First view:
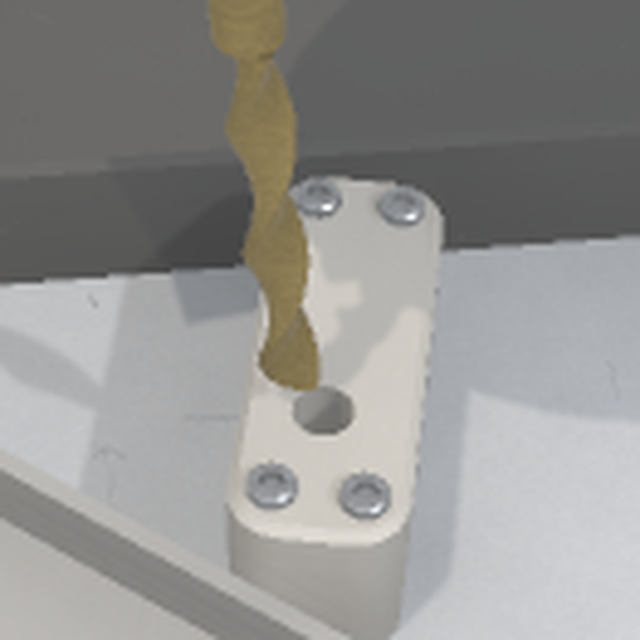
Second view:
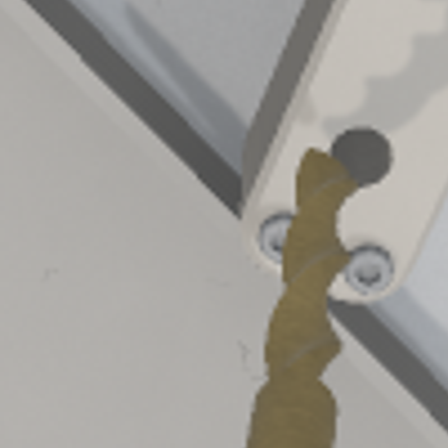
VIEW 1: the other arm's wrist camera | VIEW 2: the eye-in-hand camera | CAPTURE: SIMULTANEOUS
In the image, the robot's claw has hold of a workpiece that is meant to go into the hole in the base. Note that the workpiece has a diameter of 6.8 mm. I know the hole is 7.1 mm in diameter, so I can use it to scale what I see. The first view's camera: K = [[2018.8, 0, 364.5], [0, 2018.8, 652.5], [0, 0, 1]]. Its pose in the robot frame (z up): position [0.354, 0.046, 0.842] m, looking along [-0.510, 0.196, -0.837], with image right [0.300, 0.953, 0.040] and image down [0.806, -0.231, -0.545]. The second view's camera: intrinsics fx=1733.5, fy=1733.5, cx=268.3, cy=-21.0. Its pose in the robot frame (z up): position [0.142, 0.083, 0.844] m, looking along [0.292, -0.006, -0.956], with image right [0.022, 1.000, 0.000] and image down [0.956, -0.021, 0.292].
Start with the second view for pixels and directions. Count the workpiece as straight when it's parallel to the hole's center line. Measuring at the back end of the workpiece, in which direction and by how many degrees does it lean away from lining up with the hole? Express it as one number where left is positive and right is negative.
+5°
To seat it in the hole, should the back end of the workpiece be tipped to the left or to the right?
right
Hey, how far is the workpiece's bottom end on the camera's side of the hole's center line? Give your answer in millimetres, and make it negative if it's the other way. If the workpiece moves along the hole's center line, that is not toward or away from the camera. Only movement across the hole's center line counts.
1.3
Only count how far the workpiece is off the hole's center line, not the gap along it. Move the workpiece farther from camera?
Yes
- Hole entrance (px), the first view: (323, 410)
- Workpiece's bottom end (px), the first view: (290, 377)
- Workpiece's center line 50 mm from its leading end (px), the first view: (247, 15)
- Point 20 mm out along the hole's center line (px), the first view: (328, 286)
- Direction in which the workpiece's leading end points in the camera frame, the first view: [0.05, 0.52, 0.85]
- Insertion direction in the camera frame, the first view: [-0.04, 0.55, 0.84]
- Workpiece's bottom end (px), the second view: (329, 170)
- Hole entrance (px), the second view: (360, 157)
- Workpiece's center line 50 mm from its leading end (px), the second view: (293, 422)
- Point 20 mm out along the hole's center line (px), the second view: (371, 236)
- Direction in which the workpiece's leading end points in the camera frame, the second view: [0.09, -0.29, 0.95]
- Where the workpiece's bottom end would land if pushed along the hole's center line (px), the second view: (327, 149)
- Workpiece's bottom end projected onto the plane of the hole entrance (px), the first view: (290, 411)
